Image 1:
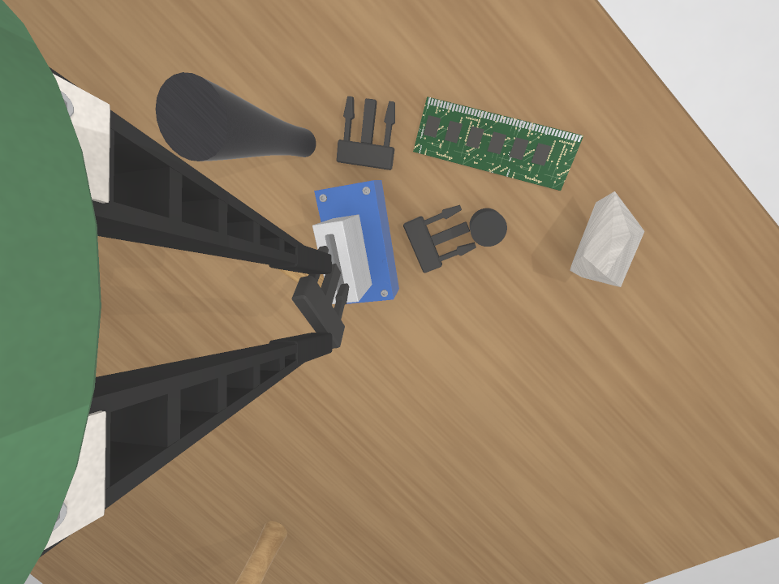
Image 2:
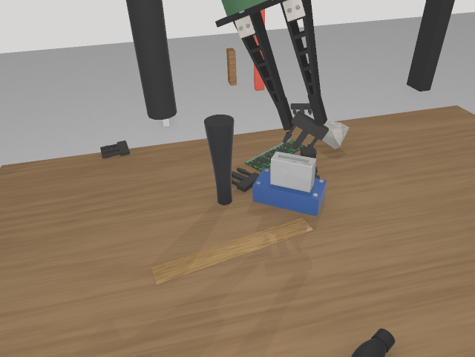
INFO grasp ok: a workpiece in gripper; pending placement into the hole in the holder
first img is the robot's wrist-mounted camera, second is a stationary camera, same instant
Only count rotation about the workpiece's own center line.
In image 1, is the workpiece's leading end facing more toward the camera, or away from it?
away

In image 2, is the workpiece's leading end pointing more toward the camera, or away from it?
away

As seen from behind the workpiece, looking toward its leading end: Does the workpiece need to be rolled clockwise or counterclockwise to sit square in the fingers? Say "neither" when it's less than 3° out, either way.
clockwise
